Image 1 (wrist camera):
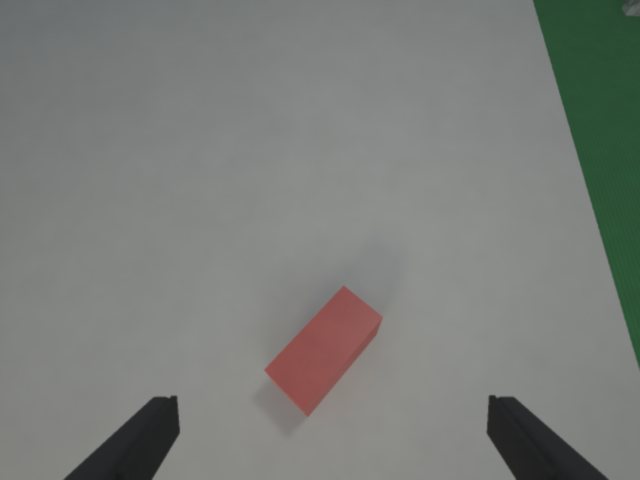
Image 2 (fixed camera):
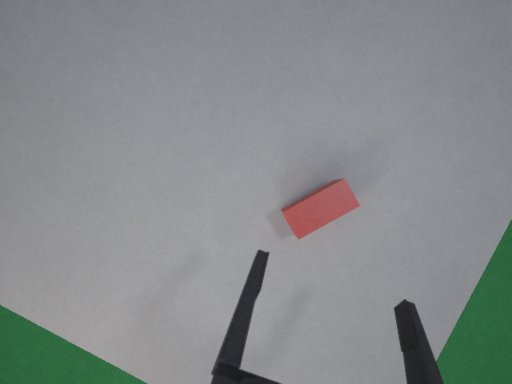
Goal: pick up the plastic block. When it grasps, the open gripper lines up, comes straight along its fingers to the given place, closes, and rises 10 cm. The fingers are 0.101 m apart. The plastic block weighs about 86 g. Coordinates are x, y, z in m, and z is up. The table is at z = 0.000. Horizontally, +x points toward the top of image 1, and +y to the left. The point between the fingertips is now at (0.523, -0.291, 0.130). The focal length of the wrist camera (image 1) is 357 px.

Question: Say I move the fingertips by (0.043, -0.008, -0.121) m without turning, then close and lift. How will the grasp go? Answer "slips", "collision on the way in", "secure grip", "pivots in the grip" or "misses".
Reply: secure grip

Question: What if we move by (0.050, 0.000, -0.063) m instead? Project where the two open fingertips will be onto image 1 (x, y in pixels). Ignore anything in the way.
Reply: (239, 325) and (422, 323)

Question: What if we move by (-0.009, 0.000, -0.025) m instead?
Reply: (198, 446) and (467, 446)

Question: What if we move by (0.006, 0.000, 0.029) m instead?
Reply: (145, 376) and (521, 375)

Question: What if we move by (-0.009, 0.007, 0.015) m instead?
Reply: (130, 442) and (490, 443)

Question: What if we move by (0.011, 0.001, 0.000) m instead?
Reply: (183, 379) and (476, 379)

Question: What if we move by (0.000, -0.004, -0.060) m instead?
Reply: (233, 426) and (448, 426)

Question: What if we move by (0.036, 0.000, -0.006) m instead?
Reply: (203, 315) and (459, 313)
